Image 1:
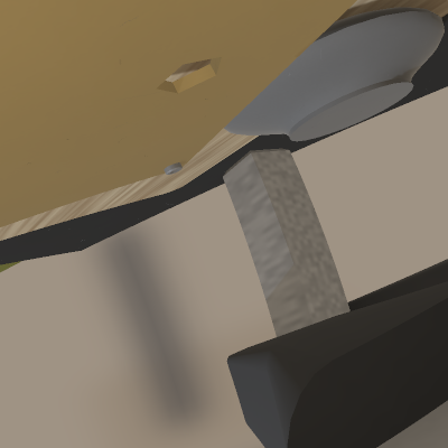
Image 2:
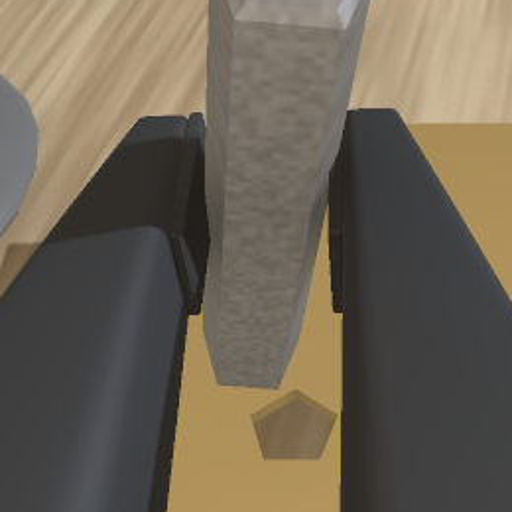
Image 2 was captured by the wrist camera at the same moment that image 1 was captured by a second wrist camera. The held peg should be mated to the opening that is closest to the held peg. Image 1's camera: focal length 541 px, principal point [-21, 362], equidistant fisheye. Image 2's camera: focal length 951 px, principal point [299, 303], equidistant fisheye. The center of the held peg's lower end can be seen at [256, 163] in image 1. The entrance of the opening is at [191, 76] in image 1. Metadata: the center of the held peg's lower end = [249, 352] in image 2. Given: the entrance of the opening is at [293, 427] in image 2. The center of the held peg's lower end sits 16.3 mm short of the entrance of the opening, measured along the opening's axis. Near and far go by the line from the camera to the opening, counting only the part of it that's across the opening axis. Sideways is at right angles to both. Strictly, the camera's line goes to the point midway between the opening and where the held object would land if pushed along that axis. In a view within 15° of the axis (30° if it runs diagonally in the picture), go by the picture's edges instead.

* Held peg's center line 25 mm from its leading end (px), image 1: [311, 317]
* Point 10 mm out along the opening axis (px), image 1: [219, 131]
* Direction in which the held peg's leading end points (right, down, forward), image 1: [-0.19, -0.96, 0.19]
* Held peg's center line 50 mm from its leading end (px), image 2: [282, 66]
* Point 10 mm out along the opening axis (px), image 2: [287, 384]
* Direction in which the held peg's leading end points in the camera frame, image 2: [-0.09, 0.47, 0.88]
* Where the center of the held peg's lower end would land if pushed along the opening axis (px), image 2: [263, 425]
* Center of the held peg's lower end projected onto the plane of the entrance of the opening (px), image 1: [211, 72]
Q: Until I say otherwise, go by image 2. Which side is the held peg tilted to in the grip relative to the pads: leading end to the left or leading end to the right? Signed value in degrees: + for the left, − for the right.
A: 9
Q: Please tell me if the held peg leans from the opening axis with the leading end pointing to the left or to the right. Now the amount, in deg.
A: Left, 7 degrees
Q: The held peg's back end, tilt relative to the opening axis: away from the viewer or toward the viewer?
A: Toward
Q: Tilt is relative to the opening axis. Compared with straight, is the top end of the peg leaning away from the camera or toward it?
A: Toward
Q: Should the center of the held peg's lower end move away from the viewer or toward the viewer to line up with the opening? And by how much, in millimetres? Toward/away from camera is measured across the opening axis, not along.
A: Toward, 1.0 mm
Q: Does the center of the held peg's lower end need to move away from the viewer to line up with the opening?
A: No
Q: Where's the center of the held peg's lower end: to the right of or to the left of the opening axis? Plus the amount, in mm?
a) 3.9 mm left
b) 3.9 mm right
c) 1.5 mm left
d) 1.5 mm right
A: a
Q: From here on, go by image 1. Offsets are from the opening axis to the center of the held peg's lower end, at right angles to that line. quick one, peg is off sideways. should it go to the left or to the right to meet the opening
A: to the left
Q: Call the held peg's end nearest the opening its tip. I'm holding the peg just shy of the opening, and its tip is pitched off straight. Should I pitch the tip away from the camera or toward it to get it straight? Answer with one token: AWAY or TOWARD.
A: TOWARD
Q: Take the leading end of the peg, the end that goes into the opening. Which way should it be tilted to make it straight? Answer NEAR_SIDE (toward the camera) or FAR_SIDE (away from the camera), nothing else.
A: NEAR_SIDE
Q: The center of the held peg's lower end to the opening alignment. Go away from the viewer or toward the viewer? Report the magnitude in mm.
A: Toward, 2.5 mm
